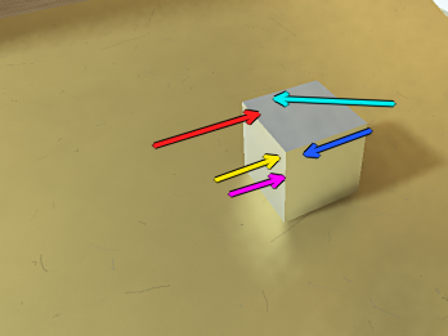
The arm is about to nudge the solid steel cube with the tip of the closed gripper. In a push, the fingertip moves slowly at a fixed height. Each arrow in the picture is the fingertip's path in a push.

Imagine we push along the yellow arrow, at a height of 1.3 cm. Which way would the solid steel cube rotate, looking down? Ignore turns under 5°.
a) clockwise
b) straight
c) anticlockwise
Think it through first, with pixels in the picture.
The push goes from (216, 179) to (277, 158).
In the picture, it goes mostly right.
The center of mass is at (301, 147). Projected to the push's height, it's at (300, 161).
The push's line passes above the center of mass.
Pushing right, above the center of mass, turns it clockwise.
Answer: a
